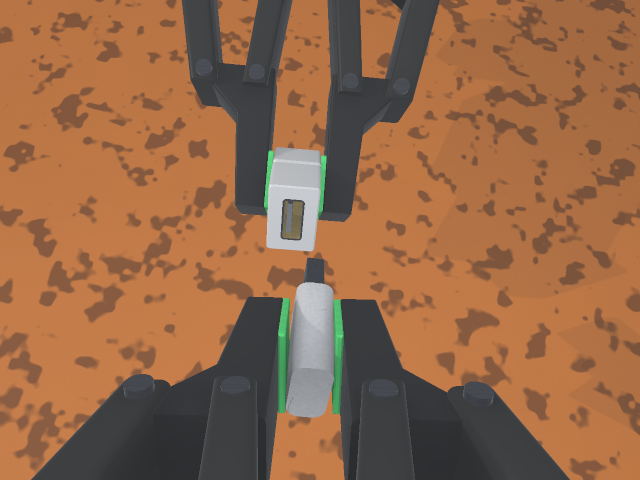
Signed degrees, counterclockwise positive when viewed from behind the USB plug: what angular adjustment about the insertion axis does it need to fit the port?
+3
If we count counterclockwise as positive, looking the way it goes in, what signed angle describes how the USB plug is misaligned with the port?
-3°
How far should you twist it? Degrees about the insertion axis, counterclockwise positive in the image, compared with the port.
+3
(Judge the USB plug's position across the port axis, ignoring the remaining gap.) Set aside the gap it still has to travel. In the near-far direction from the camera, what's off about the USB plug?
It's too far from the camera.
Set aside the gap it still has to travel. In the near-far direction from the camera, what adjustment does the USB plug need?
Move it nearer the camera.
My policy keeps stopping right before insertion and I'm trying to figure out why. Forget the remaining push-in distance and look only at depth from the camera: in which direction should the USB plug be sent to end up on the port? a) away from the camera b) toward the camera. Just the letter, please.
b
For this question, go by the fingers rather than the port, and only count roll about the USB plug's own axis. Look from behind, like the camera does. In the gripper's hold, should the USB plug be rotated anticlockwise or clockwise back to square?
It should be rotated anticlockwise by 7 degrees.
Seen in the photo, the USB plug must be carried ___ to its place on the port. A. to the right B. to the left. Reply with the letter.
B
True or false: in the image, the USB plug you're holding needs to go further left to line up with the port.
True
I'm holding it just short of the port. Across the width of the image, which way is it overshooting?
To the right.
